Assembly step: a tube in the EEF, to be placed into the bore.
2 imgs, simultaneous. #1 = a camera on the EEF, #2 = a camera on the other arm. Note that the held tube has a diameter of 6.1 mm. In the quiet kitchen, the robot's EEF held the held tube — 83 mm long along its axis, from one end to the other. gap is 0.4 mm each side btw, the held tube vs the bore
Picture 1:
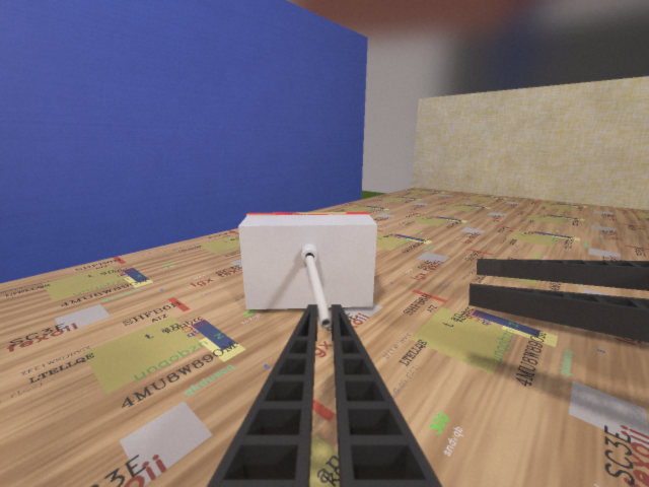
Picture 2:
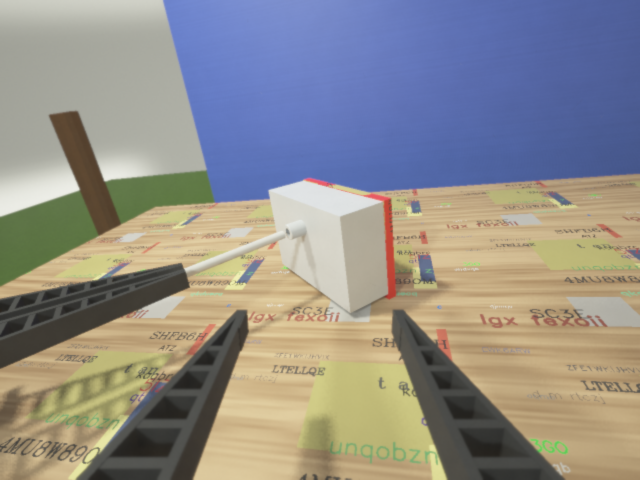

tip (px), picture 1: (309, 259)
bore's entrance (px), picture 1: (309, 256)
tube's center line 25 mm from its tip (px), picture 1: (313, 273)
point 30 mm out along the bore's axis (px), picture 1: (309, 273)
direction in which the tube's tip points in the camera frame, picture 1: [-0.14, -0.32, 0.94]
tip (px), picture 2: (283, 234)
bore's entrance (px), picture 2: (287, 232)
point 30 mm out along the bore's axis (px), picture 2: (250, 245)
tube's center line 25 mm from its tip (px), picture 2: (253, 246)
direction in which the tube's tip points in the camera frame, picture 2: [0.78, -0.34, 0.52]
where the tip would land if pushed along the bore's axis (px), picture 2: (288, 232)
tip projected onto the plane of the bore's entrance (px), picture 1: (309, 257)

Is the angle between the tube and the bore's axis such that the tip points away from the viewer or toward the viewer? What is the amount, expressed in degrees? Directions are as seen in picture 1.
toward, 0.4°

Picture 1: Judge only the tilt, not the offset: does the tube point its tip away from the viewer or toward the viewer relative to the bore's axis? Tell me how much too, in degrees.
toward, 0.4°

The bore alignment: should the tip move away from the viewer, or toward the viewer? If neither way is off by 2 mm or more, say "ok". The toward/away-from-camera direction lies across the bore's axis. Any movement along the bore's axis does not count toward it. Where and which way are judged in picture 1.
ok
